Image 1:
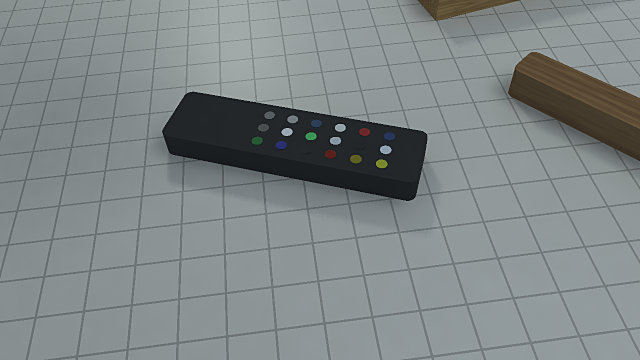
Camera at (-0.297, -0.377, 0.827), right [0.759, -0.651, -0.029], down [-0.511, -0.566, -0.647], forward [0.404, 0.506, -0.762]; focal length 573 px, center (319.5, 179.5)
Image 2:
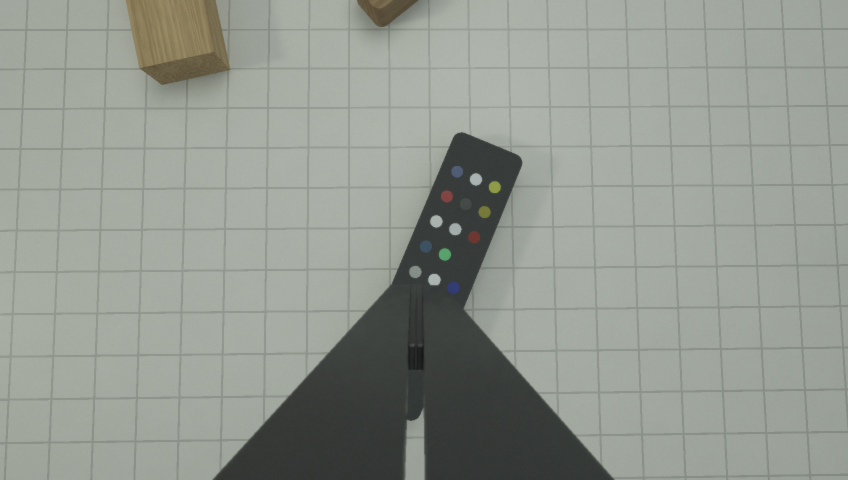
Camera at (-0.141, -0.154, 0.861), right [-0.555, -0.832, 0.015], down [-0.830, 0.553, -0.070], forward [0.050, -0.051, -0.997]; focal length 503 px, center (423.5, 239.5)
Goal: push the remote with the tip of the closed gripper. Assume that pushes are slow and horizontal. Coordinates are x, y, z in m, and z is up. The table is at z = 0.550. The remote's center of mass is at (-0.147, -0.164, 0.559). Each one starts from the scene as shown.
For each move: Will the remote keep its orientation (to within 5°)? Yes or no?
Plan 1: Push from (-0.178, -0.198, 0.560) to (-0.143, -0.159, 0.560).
Yes
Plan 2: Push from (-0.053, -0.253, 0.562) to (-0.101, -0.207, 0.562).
Yes
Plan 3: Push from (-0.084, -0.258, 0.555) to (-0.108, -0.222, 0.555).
Yes
